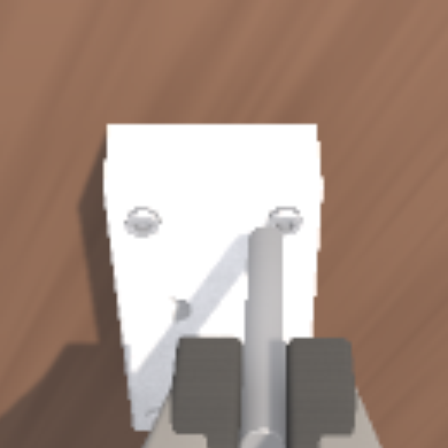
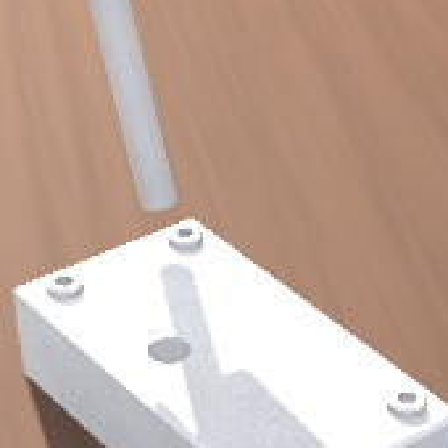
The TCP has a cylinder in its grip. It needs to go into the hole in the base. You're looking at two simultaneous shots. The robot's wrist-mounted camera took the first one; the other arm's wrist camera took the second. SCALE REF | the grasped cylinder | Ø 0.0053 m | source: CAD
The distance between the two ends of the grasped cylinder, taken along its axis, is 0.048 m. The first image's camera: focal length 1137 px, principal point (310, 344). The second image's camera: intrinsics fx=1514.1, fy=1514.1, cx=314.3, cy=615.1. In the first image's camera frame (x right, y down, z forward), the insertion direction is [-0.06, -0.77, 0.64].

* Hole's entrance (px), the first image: (173, 309)
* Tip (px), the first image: (266, 240)
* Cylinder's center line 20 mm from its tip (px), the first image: (264, 313)
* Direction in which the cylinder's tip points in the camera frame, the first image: [-0.02, -0.56, 0.82]
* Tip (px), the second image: (159, 205)
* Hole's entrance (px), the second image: (168, 350)
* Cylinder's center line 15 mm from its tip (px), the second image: (135, 105)
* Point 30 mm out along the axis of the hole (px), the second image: (160, 154)
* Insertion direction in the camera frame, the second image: [-0.03, 0.69, 0.72]
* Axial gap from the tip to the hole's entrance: 6.6 mm
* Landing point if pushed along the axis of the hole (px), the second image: (161, 243)
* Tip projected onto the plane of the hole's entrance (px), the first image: (264, 209)
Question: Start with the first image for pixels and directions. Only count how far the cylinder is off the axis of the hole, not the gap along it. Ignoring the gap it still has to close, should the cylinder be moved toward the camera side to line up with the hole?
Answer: No
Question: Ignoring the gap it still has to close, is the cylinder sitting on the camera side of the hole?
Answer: Yes
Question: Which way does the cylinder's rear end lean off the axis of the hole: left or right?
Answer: Left
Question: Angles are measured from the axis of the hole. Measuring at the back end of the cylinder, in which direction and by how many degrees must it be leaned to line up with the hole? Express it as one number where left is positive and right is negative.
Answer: -3°
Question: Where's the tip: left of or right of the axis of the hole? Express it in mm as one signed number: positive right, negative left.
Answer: +14.6
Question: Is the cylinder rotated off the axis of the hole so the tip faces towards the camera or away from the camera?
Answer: Away
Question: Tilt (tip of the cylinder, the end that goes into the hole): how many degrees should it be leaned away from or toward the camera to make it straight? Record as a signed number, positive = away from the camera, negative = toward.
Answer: -16°
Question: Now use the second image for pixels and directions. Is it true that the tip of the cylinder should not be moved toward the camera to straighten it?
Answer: Yes
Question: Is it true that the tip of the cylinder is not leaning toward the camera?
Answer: No
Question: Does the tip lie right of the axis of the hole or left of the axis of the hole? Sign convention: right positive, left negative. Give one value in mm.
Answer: -0.4
